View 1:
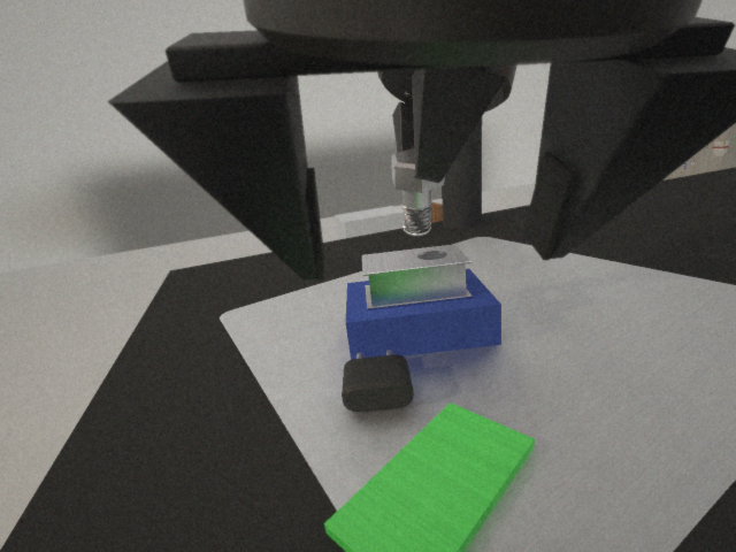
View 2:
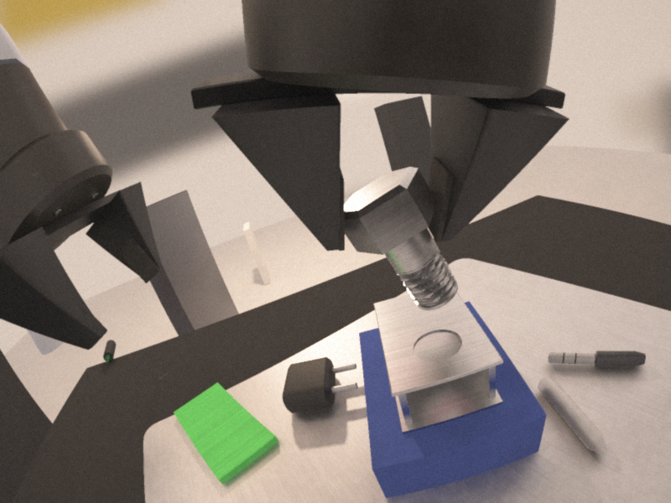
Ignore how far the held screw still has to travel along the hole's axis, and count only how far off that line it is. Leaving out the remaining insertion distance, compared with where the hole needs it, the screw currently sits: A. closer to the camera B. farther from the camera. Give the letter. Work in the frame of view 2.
B
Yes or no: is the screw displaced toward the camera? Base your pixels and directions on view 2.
No
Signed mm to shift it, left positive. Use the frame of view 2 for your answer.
4 mm
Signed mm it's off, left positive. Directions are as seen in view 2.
-4 mm
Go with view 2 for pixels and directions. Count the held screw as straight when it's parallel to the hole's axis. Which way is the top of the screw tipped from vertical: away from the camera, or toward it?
toward
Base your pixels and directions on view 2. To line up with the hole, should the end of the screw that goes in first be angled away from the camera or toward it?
toward
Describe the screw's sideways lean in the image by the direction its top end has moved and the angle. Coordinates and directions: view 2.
Left, 16°
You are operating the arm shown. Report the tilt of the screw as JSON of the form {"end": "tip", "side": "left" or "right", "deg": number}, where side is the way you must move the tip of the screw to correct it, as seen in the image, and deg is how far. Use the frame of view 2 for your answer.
{"end": "tip", "side": "left", "deg": 16}
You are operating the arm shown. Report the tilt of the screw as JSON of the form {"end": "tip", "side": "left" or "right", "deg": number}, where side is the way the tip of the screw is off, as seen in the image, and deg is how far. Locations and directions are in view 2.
{"end": "tip", "side": "right", "deg": 16}
